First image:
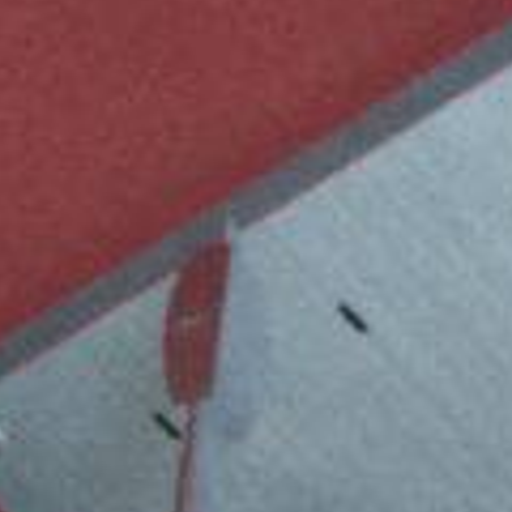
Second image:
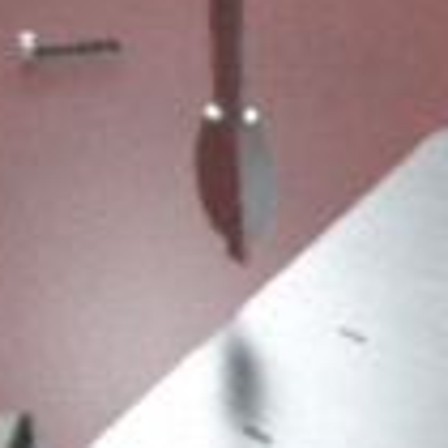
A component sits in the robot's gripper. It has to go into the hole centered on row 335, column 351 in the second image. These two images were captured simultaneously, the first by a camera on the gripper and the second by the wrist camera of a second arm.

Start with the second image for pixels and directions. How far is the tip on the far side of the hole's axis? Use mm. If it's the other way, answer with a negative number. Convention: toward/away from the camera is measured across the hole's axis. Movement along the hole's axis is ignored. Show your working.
The second image: tip at (238, 260), hole at (351, 335)
The first image: tip at (233, 231), hole at (352, 318)
Let g be the gap along the axis, d the offset away from the second image's camera, and s the offset to the right in the second image
s ≈ -17.0 mm
In the second image it looks 8.8 mm out along the axis: 0.77 g + 0.64 d + 0.04 s = 8.8
In the first image it looks -9.0 mm out along the axis: 0.63 g - 0.68 d + 0.37 s = -9.0
Solving: g = 5.1 mm, d = 8.7 mm
Answer: 8.7
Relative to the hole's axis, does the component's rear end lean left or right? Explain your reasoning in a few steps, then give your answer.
Tip at (238, 260)
30 mm back along its center line: (229, 86)
If it were straight, that would be at (244, 77)
The difference has a component of 13.5 px left
At about 7.64 px/mm, that's 13.5 / 7.64 = 1.8 mm
Its rear end leans asin(1.8 / 30) = 3° that way, so its tip points right
Answer: Left
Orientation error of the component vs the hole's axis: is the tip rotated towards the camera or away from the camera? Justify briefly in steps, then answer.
Tip at (238, 260)
30 mm back along its center line: (229, 86)
If it were straight, that would be at (244, 77)
The difference has a component of 9.6 px towards the camera
At about 3.6 px/mm, that's 9.6 / 3.6 = 2.7 mm
Its rear end leans asin(2.7 / 30) = 5° that way, so its tip points away from the camera
Answer: Away
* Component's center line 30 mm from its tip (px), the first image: (202, 461)
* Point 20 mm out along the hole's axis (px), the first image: (364, 454)
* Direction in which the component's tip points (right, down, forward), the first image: [0.13, -0.55, 0.83]
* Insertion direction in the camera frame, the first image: [0.04, -0.50, 0.87]
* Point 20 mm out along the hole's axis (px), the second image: (364, 218)
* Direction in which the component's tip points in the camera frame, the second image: [0.03, 0.79, 0.61]
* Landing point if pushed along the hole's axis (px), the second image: (237, 288)
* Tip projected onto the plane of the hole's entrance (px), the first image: (233, 199)
